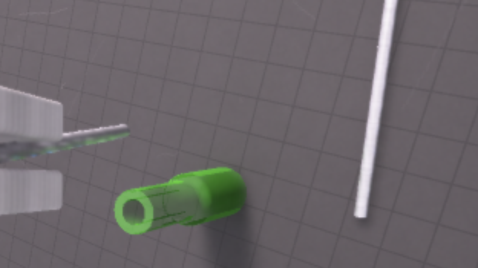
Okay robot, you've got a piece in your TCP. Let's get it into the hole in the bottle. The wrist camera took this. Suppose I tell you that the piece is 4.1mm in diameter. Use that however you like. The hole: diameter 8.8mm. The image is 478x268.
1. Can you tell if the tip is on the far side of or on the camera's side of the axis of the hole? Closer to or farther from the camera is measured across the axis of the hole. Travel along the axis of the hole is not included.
Camera's side
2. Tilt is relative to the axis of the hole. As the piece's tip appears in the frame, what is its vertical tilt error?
Tip tilted up
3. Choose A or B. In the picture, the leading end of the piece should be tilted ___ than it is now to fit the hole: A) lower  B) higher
A
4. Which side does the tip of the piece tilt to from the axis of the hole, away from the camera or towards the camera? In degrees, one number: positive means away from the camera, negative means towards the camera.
15
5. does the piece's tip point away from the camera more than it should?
yes
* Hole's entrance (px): [133, 212]
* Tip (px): [123, 131]
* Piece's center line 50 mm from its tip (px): [61, 142]
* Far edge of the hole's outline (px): [122, 213]
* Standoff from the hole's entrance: 7 mm
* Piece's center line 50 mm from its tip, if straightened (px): [17, 137]
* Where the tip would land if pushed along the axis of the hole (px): [135, 130]
